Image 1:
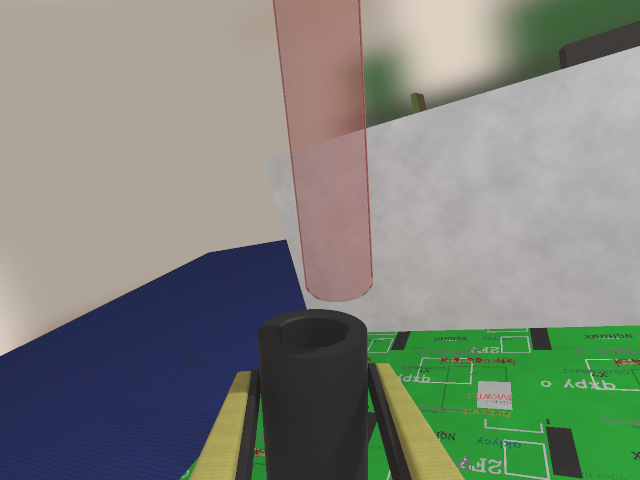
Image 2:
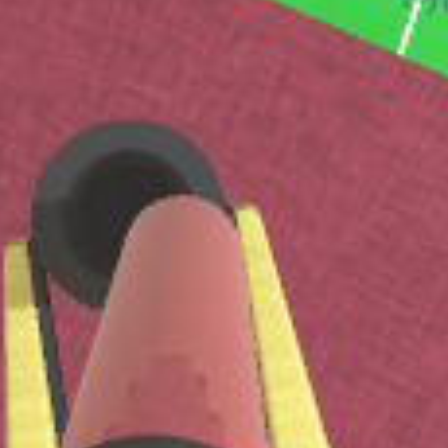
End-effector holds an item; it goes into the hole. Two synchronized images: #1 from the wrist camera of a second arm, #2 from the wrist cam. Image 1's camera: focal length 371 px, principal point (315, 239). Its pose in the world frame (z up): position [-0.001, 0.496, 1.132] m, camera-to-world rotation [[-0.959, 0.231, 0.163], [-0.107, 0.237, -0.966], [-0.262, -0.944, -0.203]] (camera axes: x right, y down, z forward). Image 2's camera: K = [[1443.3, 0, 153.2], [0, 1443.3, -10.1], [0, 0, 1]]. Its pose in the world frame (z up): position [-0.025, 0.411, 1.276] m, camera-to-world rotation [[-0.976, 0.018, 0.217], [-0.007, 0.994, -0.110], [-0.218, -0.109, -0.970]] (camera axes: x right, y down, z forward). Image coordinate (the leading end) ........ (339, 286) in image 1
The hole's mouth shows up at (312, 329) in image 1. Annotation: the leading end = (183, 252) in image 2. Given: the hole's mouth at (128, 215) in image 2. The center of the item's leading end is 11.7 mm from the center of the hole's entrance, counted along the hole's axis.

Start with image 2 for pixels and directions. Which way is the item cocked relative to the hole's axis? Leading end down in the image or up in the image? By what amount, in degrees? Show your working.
Leading end at (183, 252)
50 mm back along its center line: (173, 364)
If it were straight, that would be at (201, 271)
The difference has a component of 93.6 px down in the image
At about 12.19 px/mm, that's 93.6 / 12.19 = 7.7 mm
Its back end leans asin(7.7 / 50) = 9° that way, so its leading end points up in the image
Answer: Up, 9°
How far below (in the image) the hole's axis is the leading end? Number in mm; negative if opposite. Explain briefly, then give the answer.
Leading end at (183, 252), hole at (128, 215)
Gap along the axis ≈ 11.7 mm
Pushed straight in, it lands at (180, 250)
Its miss has a component of 34.3 px down in the image
Scale that way ≈ 8.02 px/mm
Offset = 34.3 / 8.02 = 4.3 mm
Answer: 4.3
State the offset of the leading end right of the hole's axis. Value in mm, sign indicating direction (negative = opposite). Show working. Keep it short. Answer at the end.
Leading end at (183, 252), hole at (128, 215)
Gap along the axis ≈ 11.7 mm
Pushed straight in, it lands at (180, 250)
Its miss has a component of 51.5 px right
Scale that way ≈ 7.91 px/mm
Offset = 51.5 / 7.91 = 6.5 mm
Answer: 6.5
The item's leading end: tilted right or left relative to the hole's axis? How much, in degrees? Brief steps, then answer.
Leading end at (183, 252)
50 mm back along its center line: (173, 364)
If it were straight, that would be at (201, 271)
The difference has a component of 28.2 px left
At about 11.92 px/mm, that's 28.2 / 11.92 = 2.4 mm
Its back end leans asin(2.4 / 50) = 3° that way, so its leading end points right
Answer: Right, 3°
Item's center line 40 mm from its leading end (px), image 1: (322, 77)
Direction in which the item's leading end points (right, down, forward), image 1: [0.09, 0.94, 0.34]
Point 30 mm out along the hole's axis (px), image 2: (126, 217)
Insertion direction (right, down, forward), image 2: [-0.01, 0.15, 0.99]
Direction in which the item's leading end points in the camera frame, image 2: [0.04, -0.01, 1.00]
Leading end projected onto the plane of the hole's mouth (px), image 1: (340, 339)
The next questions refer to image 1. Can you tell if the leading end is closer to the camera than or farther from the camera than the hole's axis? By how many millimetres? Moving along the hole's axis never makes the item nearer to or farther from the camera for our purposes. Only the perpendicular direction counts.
Closer, 4.8 mm
